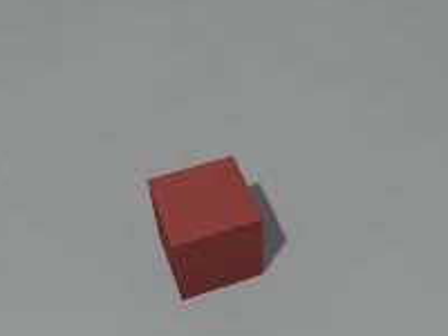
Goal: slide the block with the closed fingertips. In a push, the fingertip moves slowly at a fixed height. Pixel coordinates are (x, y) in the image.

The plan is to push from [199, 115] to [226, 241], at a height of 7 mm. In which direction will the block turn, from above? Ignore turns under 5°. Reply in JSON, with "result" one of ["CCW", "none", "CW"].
{"result": "CW"}
